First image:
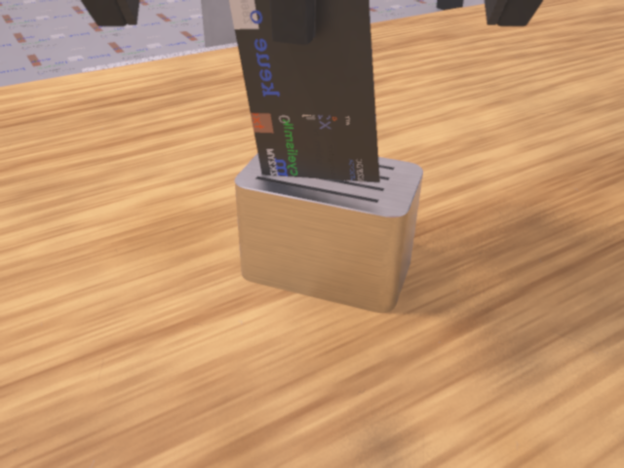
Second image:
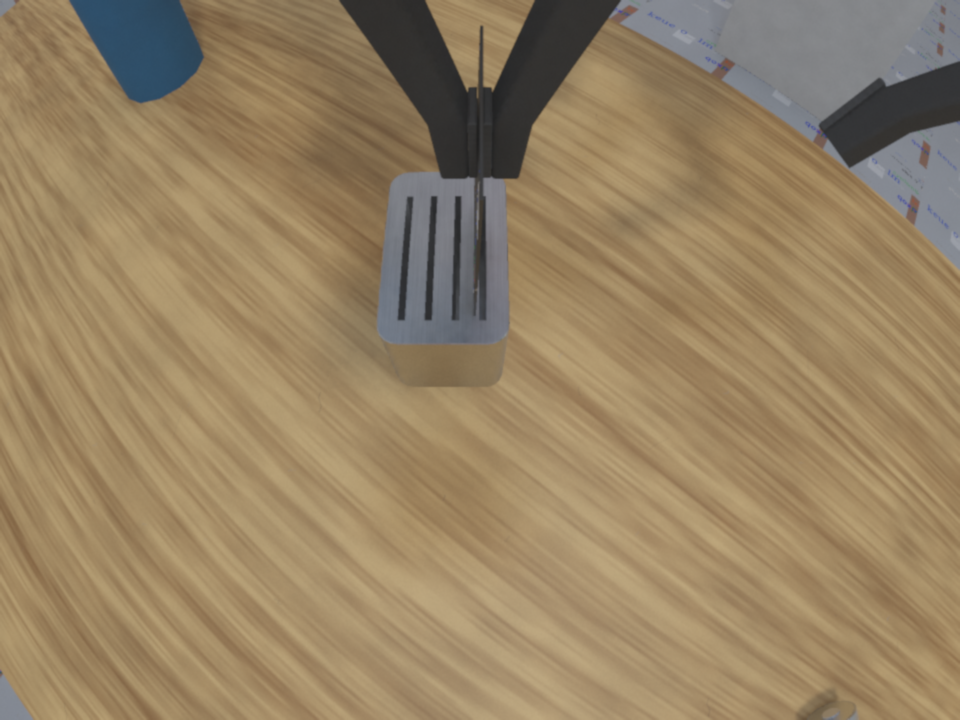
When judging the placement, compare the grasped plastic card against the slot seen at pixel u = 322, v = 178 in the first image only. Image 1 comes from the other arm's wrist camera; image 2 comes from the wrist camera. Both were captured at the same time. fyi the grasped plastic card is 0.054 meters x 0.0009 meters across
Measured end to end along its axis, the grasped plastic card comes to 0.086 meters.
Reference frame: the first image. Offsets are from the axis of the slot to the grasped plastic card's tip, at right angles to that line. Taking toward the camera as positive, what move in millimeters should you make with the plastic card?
-6.7 mm

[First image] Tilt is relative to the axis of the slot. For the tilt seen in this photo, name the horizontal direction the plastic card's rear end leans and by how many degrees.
Left, 8°

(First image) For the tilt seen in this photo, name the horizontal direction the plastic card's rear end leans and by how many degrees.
Left, 8°

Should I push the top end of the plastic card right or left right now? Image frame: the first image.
Right

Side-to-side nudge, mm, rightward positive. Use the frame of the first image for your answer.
1.6 mm

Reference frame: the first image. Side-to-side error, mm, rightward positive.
-1.6 mm
